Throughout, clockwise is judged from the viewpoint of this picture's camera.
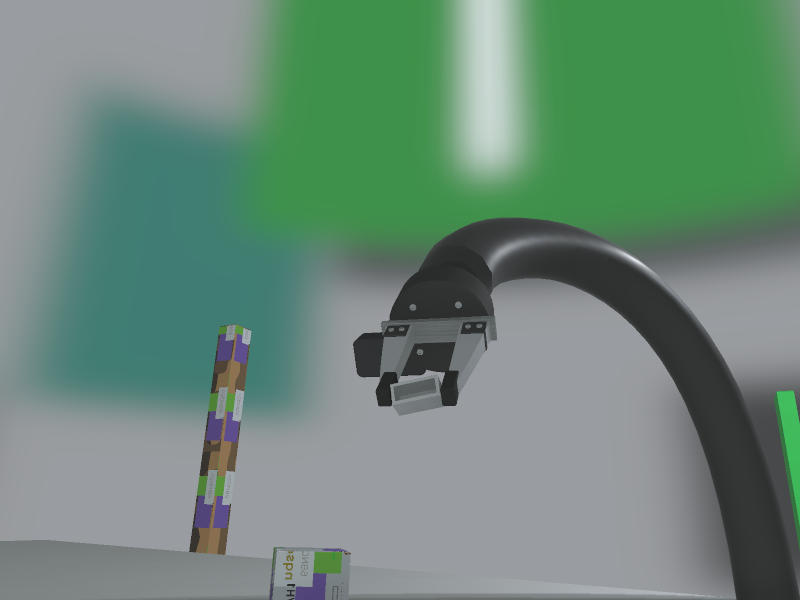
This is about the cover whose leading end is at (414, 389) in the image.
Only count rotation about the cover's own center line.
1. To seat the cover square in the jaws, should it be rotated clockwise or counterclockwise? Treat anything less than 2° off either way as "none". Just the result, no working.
Clockwise
